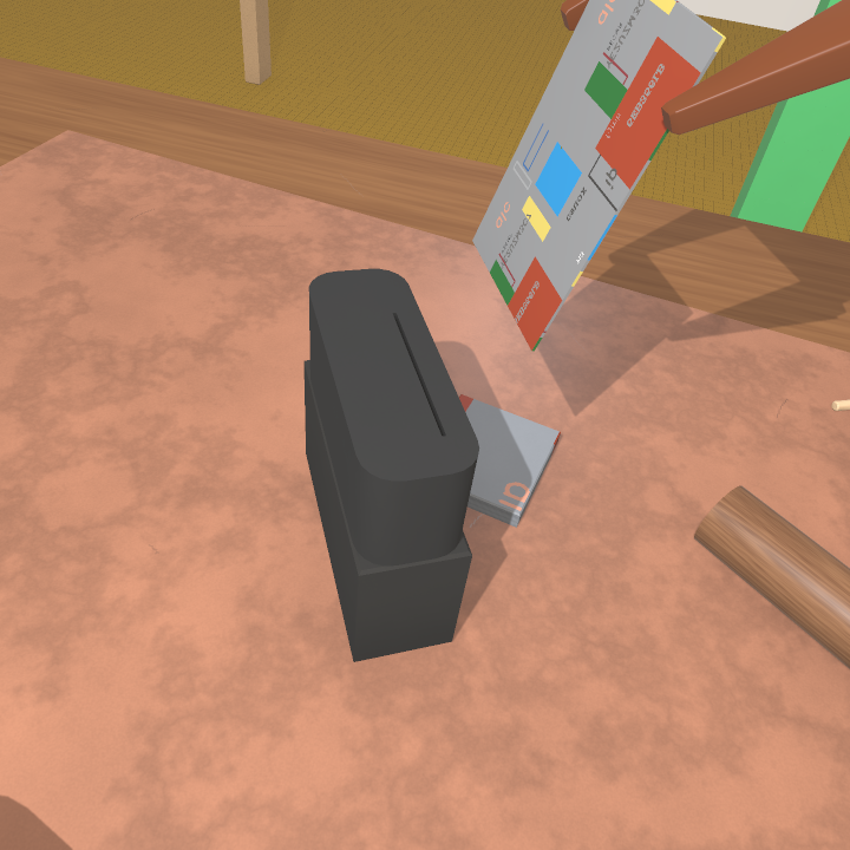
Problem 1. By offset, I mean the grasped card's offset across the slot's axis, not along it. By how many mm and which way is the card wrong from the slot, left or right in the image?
20.6 mm right

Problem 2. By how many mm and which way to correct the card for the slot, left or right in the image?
20.6 mm left

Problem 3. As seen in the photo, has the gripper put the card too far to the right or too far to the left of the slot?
It has put it too far to the right.

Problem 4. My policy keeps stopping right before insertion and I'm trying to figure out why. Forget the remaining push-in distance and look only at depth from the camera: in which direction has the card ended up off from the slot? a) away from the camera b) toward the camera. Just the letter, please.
a

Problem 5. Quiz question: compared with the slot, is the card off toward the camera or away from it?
Away from it

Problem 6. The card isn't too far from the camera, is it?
Yes, it is.

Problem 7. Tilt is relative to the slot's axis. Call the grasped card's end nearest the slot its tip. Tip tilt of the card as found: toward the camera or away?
As found, the tip is tilted 5° toward the camera.

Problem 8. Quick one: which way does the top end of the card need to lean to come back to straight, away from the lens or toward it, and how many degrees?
Toward the lens, 5°

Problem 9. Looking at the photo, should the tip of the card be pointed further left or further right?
It should be pointed further right.

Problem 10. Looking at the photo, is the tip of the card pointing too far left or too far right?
It's pointing too far left.
